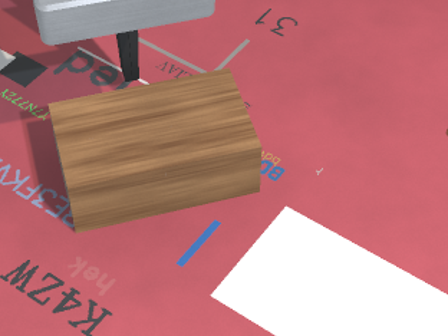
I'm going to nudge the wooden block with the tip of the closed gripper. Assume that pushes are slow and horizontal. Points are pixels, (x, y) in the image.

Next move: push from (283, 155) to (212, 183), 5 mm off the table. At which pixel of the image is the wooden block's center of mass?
(154, 148)

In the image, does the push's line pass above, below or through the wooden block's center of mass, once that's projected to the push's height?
Below it

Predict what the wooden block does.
It slides, and turns clockwise by about 10° (seen from above).
